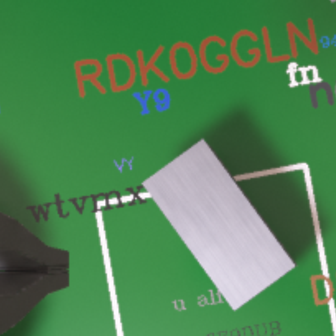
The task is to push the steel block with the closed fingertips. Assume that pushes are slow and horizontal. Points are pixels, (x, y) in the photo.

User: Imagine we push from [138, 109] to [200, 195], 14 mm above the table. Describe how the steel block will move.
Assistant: It slides along with almost no turn.
